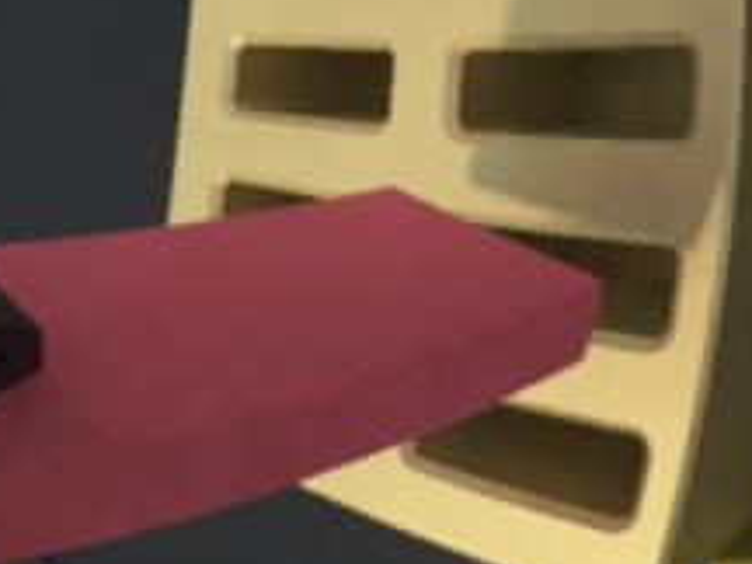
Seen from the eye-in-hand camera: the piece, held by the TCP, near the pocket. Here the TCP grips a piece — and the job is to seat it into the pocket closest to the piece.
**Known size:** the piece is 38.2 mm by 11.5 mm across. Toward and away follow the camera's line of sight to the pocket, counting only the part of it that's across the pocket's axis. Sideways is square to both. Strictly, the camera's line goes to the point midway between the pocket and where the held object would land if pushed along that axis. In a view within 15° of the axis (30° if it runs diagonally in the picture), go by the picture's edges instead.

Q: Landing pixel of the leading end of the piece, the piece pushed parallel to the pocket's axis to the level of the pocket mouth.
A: [549, 253]
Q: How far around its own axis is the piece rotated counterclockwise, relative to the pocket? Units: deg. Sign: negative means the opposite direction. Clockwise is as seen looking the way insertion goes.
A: -12
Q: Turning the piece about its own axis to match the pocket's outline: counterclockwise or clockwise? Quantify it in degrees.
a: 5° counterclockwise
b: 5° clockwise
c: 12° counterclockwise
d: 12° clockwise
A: c
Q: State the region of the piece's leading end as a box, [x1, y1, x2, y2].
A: [379, 187, 603, 359]
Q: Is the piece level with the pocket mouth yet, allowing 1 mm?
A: No
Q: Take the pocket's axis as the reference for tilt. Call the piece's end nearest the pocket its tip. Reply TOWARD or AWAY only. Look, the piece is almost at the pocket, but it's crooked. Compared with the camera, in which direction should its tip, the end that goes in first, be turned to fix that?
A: AWAY
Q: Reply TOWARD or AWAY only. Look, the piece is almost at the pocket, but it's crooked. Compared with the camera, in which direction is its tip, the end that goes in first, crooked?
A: TOWARD
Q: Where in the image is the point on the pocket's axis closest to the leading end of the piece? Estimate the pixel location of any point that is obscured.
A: [474, 296]
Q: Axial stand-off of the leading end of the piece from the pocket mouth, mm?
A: 17.1 mm
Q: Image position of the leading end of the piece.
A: [480, 268]
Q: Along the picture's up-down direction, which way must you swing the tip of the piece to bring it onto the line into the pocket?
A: Downward
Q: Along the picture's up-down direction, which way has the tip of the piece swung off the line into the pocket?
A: Upward
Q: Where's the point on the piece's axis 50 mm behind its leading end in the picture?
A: [135, 360]
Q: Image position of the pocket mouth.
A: [544, 279]
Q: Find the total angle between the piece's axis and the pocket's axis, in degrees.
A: 9°
